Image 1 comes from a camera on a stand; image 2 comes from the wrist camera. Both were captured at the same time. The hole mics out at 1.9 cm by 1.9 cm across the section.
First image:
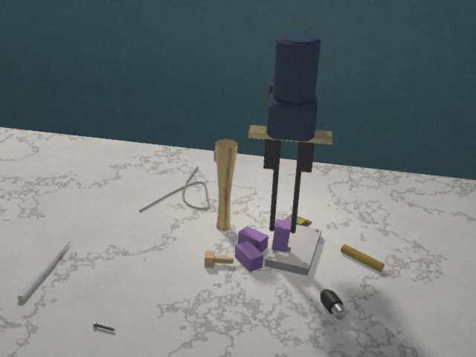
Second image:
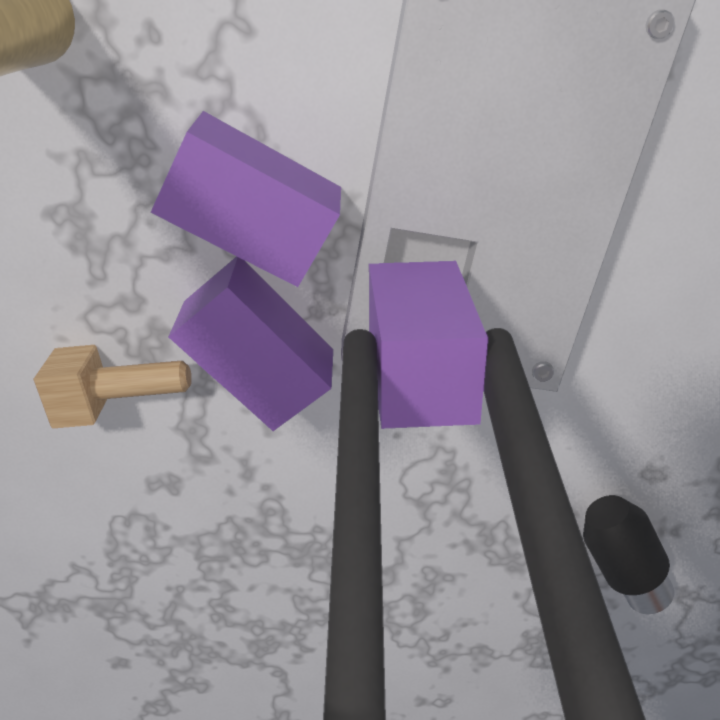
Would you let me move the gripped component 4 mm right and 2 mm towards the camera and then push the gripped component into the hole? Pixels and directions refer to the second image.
Not yet. Tilt the gripped component's back end 3° left, pivoting on its leading end. Turn it 10° clockwise, as seen from its back end. Then make that move, and push it straight in.

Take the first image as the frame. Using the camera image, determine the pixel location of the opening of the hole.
[282, 250]

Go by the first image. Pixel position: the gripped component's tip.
[279, 246]

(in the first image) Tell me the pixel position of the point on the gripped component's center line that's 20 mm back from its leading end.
[281, 233]

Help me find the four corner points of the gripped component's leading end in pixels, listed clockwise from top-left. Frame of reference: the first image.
[272, 241], [287, 243], [286, 252], [271, 250]

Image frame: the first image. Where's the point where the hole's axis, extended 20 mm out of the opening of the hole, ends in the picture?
[283, 236]

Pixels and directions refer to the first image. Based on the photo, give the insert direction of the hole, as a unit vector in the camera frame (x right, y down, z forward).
[-0.05, 0.88, 0.48]

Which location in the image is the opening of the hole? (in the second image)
[425, 276]

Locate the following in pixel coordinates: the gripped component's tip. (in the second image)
[411, 301]

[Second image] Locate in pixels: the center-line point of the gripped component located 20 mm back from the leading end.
[423, 347]

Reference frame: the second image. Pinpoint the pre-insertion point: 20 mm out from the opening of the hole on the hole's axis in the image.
[433, 316]

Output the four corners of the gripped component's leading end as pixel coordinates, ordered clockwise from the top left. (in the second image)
[368, 263], [456, 260], [451, 337], [369, 340]

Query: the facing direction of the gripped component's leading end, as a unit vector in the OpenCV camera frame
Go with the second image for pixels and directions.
[-0.06, -0.51, 0.86]

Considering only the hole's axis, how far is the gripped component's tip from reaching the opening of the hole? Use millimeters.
7 mm

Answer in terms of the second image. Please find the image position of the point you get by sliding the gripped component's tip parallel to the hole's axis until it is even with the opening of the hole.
[409, 288]

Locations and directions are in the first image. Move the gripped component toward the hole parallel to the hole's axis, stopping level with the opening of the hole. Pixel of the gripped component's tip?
[279, 251]
